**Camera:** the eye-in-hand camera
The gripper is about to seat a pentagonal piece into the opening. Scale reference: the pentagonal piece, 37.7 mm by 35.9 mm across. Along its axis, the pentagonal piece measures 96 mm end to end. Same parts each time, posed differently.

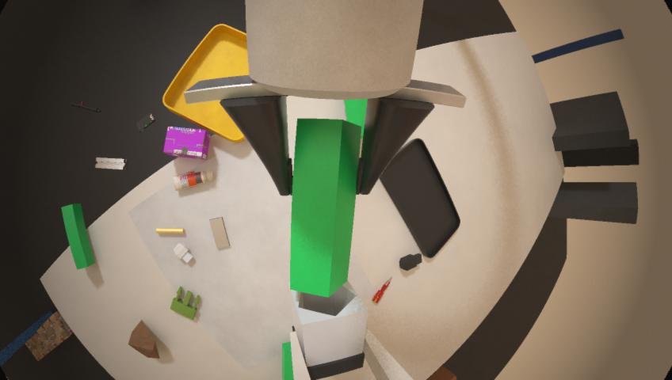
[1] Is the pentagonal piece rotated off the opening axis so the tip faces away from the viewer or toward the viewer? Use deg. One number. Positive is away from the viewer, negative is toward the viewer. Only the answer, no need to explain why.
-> -5
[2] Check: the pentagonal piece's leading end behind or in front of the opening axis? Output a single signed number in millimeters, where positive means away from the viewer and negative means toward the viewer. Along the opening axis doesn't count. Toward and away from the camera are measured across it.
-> -1.2

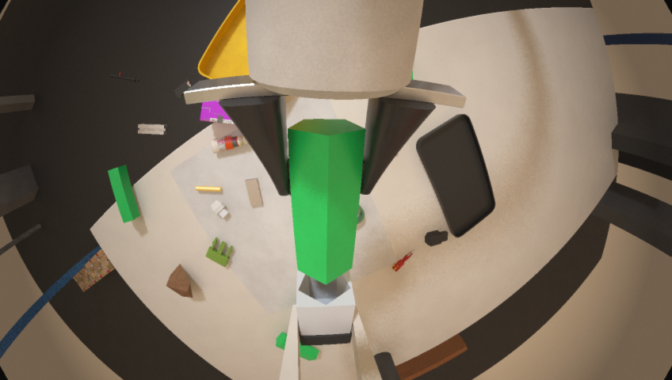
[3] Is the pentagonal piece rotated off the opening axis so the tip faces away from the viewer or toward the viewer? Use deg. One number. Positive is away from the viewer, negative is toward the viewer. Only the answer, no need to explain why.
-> 0
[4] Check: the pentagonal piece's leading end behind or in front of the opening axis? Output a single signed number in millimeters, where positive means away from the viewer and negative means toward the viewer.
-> 0.3

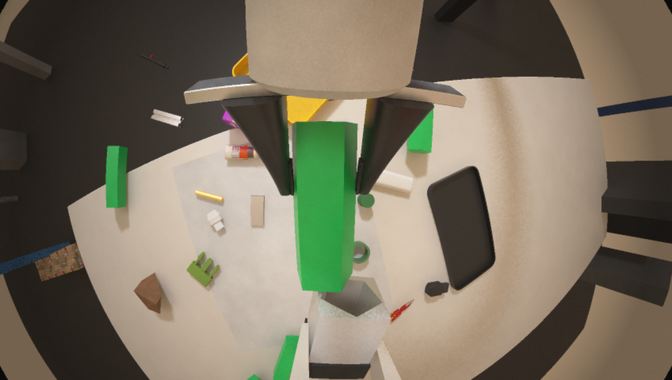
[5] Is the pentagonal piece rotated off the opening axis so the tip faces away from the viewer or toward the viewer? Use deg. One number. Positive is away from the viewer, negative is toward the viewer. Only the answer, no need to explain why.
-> 2
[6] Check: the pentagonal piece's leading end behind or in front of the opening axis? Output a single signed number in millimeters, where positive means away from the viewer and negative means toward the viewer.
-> 7.2

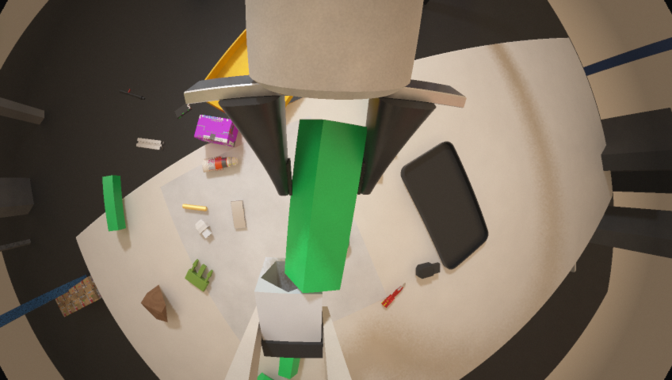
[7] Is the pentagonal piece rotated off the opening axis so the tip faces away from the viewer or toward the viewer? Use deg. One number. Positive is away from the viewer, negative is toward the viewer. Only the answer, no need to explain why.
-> 0
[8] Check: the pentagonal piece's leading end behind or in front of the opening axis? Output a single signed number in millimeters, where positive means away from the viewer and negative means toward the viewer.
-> -9.6
